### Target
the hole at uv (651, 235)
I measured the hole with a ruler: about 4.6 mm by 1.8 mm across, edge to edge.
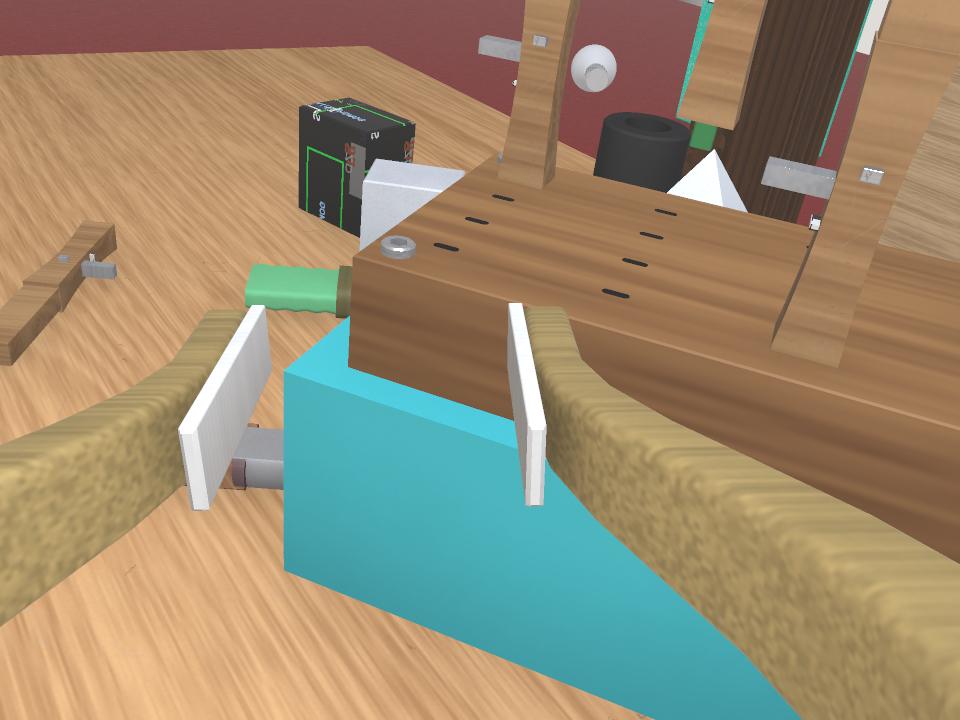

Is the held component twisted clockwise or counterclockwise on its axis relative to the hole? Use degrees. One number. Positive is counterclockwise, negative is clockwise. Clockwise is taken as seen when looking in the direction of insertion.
0

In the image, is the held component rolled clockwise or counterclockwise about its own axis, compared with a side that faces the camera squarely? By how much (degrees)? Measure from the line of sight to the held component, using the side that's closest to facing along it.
5 deg clockwise

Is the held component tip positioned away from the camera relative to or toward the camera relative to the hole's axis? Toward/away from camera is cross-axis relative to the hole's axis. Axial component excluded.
Away

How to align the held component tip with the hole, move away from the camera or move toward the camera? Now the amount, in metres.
0.0033 m toward

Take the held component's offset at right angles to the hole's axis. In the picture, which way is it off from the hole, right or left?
right

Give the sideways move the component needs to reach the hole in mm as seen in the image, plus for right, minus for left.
-4.7 mm

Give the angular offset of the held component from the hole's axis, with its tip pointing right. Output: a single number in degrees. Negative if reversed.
-1

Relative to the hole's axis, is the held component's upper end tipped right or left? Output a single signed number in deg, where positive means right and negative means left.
1
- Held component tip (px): (699, 148)
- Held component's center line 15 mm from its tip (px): (723, 63)
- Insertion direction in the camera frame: [-0.11, 0.84, 0.53]
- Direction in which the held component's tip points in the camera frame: [-0.14, 0.84, 0.52]
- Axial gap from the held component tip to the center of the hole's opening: 0.0170 m
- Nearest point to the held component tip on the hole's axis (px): (672, 147)
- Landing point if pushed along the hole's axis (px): (677, 234)
